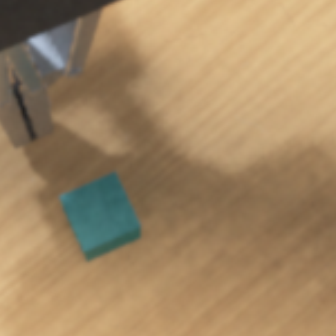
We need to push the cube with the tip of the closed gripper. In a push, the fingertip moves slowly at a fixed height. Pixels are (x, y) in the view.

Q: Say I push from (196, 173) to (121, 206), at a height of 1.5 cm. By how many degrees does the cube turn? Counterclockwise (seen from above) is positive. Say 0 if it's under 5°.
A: 0
